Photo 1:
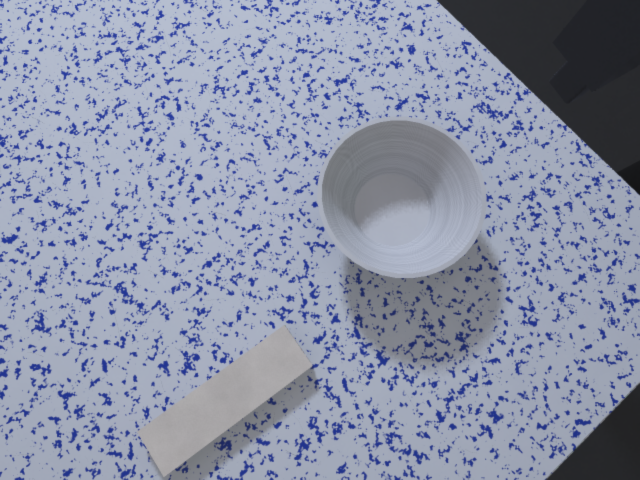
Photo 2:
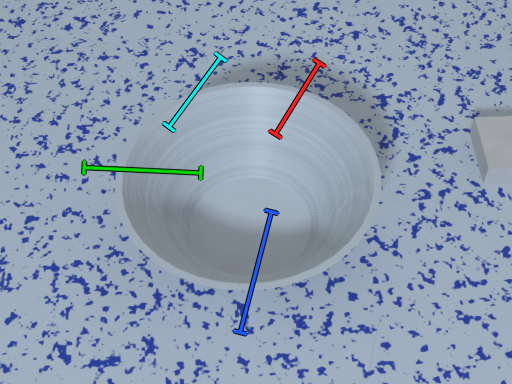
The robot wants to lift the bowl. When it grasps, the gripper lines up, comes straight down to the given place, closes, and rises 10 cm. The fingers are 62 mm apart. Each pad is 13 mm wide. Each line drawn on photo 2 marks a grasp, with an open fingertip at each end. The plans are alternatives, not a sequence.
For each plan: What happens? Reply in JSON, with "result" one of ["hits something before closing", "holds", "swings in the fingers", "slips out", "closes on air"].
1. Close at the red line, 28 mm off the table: {"result": "swings in the fingers"}
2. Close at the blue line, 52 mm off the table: {"result": "closes on air"}
